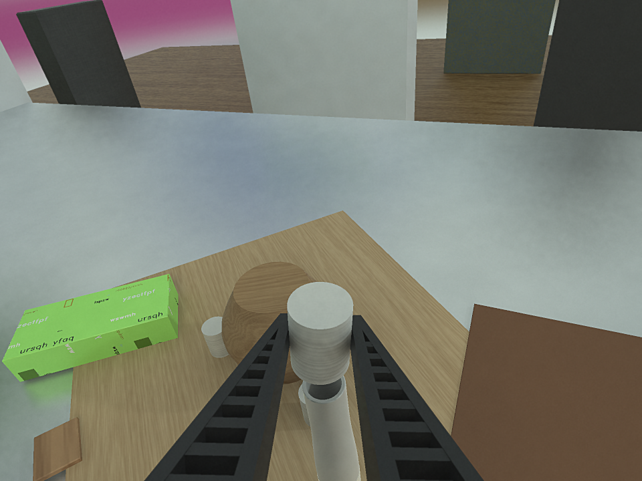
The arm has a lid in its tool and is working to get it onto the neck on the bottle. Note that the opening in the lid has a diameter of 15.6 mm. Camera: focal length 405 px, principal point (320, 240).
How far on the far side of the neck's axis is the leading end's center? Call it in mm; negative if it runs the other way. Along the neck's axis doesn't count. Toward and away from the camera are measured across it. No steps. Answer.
1.0
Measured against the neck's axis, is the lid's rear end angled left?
no
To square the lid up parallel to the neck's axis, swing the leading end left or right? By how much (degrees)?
right, 6.0°
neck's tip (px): (323, 383)
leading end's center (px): (320, 359)
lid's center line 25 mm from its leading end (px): (320, 305)
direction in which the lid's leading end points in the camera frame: [0.00, 0.81, 0.59]
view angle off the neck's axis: 35.2°
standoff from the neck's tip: 11.5 mm
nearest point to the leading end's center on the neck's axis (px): (320, 362)
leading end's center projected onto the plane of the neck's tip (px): (323, 381)
